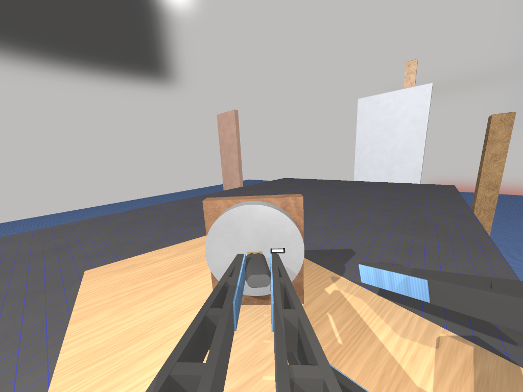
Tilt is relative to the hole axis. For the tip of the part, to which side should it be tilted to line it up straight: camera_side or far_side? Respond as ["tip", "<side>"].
["tip", "camera_side"]

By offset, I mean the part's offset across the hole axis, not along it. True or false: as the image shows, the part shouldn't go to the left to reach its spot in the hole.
True

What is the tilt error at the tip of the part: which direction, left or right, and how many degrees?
Left, 6°

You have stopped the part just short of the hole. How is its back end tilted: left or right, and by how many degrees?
Right, 6°

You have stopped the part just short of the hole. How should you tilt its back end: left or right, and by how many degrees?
Left, 6°

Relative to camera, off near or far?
Near
